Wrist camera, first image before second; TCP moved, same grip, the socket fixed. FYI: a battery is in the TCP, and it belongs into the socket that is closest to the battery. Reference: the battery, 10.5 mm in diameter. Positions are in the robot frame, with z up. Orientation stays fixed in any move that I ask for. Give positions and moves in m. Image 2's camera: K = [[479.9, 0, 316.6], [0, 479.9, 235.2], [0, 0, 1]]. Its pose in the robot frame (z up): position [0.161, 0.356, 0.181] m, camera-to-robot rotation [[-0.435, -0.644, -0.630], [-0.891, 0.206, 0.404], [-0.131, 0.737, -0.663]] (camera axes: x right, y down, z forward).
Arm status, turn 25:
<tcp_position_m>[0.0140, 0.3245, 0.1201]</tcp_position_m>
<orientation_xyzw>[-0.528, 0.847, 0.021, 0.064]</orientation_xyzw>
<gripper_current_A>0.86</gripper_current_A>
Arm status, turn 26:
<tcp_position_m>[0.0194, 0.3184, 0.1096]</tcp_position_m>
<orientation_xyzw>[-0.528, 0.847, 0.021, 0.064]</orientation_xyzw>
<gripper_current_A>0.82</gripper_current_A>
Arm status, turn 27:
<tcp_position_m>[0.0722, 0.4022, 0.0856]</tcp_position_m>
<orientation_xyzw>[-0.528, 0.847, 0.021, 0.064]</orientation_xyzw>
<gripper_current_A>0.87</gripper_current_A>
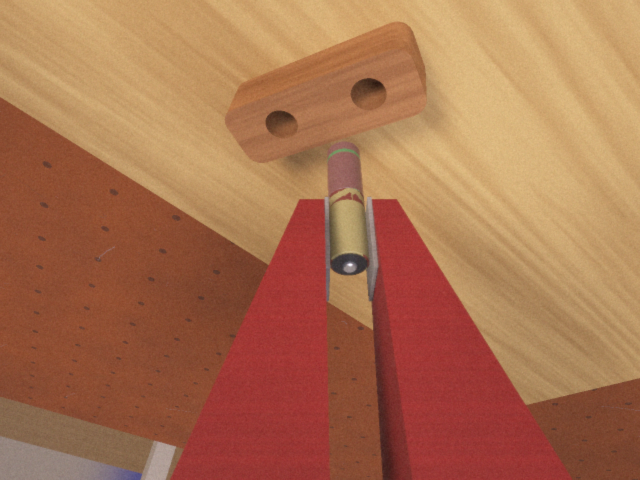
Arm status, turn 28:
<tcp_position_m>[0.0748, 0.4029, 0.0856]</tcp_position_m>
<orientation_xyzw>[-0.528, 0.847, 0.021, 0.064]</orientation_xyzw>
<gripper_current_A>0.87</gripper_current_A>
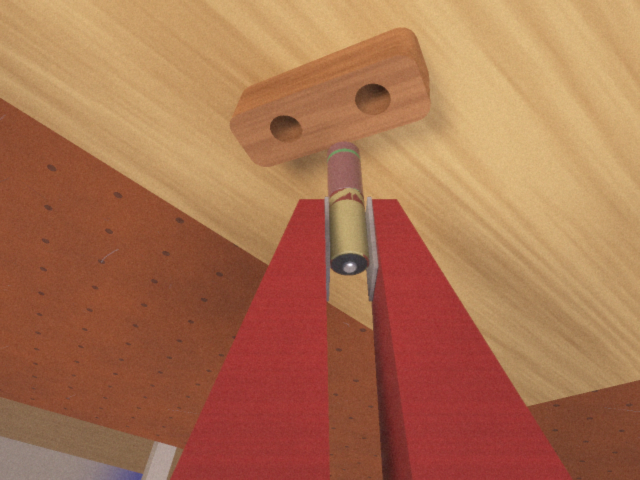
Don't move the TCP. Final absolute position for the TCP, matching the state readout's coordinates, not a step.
[0.0748, 0.4029, 0.0856]
